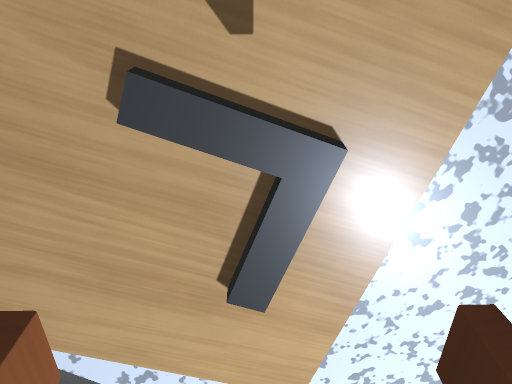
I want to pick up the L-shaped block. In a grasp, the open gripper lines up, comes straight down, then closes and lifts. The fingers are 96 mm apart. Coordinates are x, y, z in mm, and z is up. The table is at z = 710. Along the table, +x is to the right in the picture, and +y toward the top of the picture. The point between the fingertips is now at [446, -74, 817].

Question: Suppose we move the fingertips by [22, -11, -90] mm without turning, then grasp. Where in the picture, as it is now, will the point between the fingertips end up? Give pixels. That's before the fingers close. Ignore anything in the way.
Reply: [295, 201]

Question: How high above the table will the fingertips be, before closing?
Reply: 17 mm

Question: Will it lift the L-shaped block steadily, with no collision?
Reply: No.

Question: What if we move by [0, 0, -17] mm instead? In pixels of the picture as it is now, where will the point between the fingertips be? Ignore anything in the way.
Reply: [249, 294]

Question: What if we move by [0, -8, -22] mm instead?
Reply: [249, 301]
